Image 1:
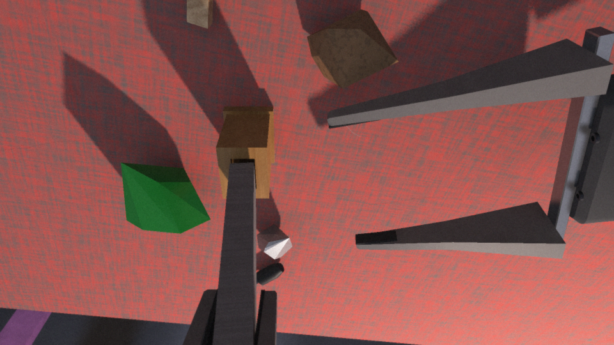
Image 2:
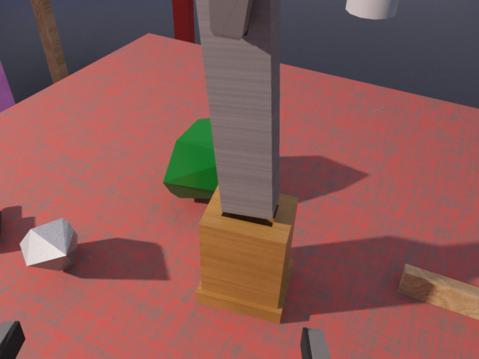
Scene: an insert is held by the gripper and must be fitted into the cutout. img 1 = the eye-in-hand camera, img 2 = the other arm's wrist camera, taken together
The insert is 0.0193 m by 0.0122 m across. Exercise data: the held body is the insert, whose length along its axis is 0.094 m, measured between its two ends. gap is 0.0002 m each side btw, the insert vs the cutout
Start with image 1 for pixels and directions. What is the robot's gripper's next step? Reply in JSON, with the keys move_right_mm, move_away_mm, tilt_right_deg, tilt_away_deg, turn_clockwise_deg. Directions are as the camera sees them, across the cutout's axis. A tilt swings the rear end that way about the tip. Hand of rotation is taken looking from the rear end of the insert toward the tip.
{"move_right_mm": 0.0, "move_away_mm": 0.0, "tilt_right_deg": -5, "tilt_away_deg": -3, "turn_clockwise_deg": 0}
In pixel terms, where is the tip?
(243, 177)
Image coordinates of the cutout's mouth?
(243, 174)
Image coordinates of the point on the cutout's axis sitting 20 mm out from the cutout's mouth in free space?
(239, 197)
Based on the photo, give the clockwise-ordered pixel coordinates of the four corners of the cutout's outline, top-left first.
(230, 158), (254, 158), (256, 188), (233, 189)
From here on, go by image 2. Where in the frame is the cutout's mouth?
(250, 210)
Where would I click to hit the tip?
(250, 204)
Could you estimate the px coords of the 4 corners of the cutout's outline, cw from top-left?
(230, 194), (278, 204), (272, 227), (221, 215)
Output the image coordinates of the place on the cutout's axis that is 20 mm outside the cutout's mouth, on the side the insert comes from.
(252, 169)
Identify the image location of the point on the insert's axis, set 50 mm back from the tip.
(244, 87)
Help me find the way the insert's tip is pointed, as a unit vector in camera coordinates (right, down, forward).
[0.07, 0.74, 0.67]
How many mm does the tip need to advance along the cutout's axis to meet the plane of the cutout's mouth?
3.2 mm
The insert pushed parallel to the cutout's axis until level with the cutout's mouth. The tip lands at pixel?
(250, 210)
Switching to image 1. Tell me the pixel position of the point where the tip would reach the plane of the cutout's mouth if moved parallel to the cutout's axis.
(243, 174)
